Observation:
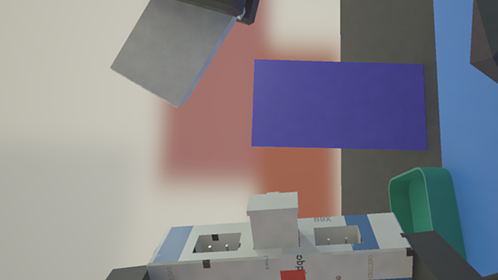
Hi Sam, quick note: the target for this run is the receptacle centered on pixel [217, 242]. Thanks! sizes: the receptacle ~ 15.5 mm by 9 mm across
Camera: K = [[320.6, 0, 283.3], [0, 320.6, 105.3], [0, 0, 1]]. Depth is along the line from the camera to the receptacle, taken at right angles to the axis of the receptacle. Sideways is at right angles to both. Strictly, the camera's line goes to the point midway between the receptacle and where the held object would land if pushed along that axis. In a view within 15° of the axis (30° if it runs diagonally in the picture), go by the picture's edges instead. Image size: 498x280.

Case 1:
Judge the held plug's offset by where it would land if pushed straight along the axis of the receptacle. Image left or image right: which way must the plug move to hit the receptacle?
Image right
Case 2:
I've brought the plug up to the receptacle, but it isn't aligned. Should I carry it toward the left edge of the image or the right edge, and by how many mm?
The right edge, 9 mm
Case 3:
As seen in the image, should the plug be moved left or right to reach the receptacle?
Right
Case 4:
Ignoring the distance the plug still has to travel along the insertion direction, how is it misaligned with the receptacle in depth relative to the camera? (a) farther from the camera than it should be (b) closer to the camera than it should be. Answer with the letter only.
b
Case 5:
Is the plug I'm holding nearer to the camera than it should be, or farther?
It's nearer than it should be.
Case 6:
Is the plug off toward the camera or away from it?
toward
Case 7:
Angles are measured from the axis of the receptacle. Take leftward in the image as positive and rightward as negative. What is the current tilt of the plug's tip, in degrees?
39.3°
